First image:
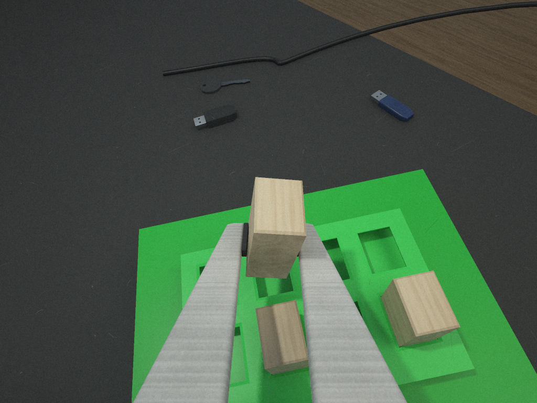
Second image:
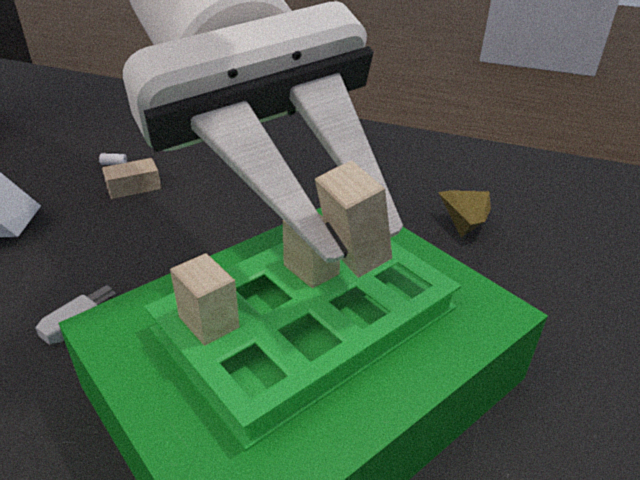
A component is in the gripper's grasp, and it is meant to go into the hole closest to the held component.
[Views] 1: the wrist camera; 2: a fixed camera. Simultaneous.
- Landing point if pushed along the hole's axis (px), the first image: [272, 275]
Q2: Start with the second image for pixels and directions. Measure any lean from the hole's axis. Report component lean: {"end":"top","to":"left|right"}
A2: {"end":"top","to":"left"}
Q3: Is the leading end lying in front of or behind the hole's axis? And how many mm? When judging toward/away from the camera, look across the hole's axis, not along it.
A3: Behind, 1.2 mm
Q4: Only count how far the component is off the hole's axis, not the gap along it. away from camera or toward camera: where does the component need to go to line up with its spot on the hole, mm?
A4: toward camera, 1.2 mm
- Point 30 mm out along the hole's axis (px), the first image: [265, 250]
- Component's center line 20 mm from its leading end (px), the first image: [271, 233]
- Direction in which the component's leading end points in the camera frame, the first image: [-0.13, 0.56, 0.82]
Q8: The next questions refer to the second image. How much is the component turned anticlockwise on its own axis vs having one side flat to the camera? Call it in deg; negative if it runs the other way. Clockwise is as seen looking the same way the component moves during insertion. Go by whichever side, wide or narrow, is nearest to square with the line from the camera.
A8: +27
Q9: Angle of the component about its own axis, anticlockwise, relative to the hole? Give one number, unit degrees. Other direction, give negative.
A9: -10
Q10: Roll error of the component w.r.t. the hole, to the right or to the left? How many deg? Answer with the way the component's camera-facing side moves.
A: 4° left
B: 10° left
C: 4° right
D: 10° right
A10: B
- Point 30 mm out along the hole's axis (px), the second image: [363, 256]
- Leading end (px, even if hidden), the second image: [360, 253]
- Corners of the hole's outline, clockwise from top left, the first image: [251, 255], [284, 248], [293, 290], [258, 297]
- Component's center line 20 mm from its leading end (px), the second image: [355, 222]
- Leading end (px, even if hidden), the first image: [265, 253]
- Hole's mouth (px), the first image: [271, 272]
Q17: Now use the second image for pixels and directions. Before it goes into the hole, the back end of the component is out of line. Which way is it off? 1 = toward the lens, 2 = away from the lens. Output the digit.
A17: 1
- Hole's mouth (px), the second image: [359, 305]
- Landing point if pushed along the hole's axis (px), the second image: [356, 303]
